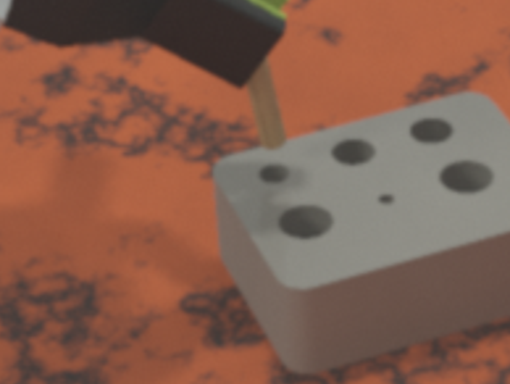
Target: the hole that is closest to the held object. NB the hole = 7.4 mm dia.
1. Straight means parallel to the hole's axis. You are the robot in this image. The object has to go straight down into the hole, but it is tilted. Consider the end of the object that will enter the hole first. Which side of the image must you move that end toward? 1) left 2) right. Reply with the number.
1
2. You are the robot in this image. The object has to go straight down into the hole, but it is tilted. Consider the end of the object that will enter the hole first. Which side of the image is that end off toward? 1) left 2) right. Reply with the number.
2
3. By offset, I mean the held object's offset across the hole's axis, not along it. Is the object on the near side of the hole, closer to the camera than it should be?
No
